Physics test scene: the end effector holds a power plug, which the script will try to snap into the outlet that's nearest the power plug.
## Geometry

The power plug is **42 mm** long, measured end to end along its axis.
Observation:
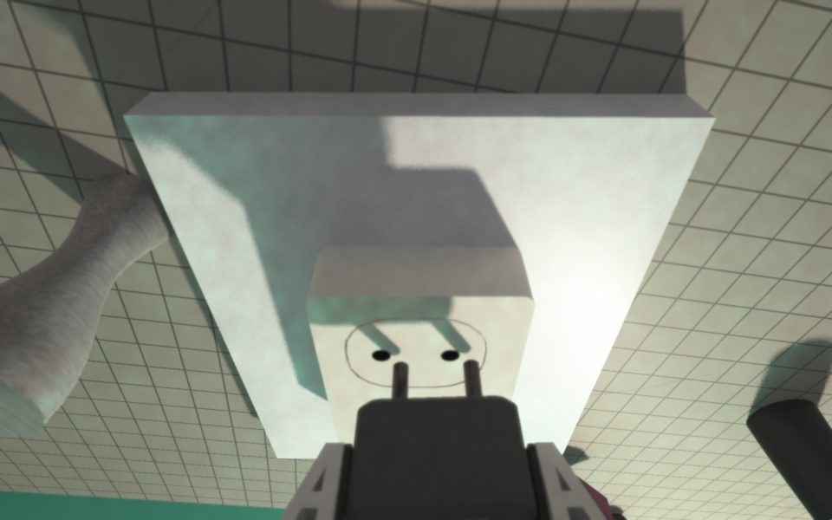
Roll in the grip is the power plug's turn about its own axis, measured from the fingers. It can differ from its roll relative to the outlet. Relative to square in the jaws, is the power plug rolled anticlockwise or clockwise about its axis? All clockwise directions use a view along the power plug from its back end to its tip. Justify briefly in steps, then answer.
Across its tip, its midline runs from (393, 365) to (478, 362)
Square in the fingers, that would run from (393, 363) to (478, 363)
So it's rolled about 3° anticlockwise
Final answer: Anticlockwise
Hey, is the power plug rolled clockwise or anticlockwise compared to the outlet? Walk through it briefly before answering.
Across its tip, its midline runs from (393, 365) to (478, 362)
Matched to the outlet, that would run from (393, 363) to (478, 363)
So it's rolled about 3° anticlockwise
Final answer: Anticlockwise
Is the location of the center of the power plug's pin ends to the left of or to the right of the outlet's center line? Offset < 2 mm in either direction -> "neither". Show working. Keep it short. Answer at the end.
Tip at (435, 363), outlet at (415, 355)
Gap along the axis ≈ 2.3 mm
Pushed straight in, it lands at (435, 357)
Its miss has a component of 19.8 px to the right
Scale that way ≈ 3.63 px/mm
Offset = 19.8 / 3.63 = 5.5 mm
Final answer: Right
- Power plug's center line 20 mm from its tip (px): (438, 433)
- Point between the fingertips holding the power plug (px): (438, 457)
